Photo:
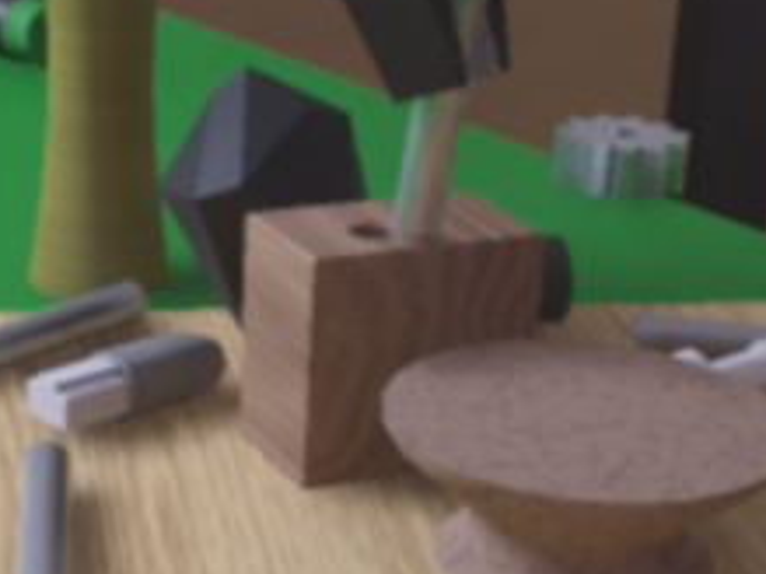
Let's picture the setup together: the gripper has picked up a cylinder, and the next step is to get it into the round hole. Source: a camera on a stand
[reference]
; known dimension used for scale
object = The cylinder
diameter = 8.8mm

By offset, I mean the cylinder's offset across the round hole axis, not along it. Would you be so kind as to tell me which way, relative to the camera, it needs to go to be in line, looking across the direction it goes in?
Away from the camera
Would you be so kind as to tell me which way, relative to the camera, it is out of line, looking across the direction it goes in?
Toward the camera
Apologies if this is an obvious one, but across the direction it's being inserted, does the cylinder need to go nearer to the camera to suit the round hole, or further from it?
further
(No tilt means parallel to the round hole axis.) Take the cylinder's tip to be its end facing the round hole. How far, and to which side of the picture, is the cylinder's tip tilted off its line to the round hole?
6° to the left
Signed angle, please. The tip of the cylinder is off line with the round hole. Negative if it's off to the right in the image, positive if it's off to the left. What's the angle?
6°
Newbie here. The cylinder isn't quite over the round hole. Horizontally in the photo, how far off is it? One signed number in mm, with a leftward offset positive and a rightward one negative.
-7.3 mm
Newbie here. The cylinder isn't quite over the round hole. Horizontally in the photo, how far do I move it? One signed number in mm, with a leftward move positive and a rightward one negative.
+7.3 mm
